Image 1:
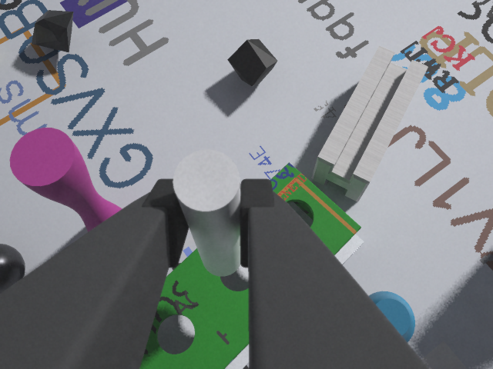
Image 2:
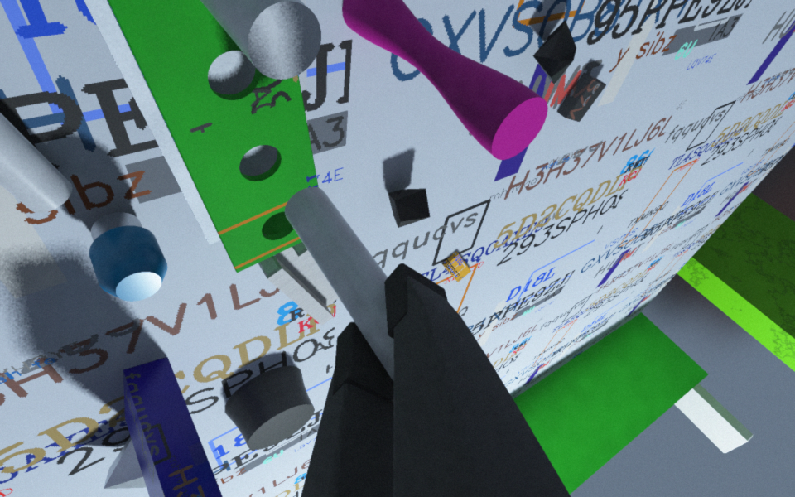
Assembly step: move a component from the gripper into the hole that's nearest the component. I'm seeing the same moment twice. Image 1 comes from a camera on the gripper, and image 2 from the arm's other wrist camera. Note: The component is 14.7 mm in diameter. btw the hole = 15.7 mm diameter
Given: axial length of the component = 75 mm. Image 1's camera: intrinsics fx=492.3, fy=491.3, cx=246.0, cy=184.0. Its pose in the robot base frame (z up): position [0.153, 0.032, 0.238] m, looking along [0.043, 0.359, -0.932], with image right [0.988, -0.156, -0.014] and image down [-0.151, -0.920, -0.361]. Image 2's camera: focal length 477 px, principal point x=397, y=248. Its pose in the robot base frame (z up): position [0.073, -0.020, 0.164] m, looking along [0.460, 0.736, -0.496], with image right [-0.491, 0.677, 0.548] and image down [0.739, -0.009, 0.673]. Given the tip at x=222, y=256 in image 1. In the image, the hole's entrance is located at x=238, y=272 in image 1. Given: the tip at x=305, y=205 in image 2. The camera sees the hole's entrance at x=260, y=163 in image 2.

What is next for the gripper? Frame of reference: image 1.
Shift the component 4.9 mm to the right. Then slide it straight in.
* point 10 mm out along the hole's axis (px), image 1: x=237, y=267
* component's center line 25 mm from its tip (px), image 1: x=218, y=238
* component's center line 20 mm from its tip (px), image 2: x=335, y=247
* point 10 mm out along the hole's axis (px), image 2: x=272, y=180
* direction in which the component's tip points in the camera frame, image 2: [-0.54, -0.68, 0.49]
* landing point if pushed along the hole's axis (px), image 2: x=268, y=152
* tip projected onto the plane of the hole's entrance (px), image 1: x=226, y=272
